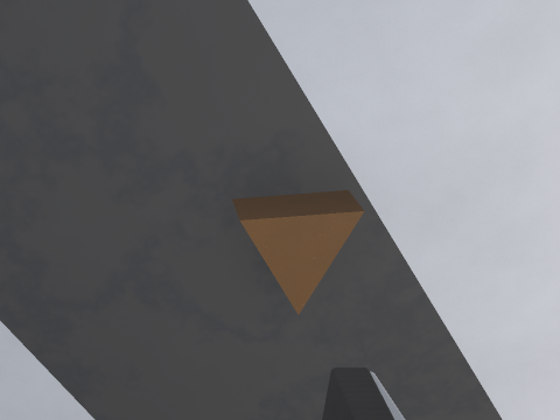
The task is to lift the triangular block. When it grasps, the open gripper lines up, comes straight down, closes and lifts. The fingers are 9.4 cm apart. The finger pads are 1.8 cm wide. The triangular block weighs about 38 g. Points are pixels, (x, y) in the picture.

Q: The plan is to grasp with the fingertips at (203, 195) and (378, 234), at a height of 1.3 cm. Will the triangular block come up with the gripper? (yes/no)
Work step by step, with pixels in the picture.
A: Way in: clear.
The fingers overlap it by 1.1 cm from their tips.
Width at the pads: 5.5 cm
Once gripped, the pads press on it head-on.
Weight: about 38 g
Center of mass: (294, 238), 1.4 cm horizontally from the middle of where it's gripped
The pads can hold that.
Answer: yes
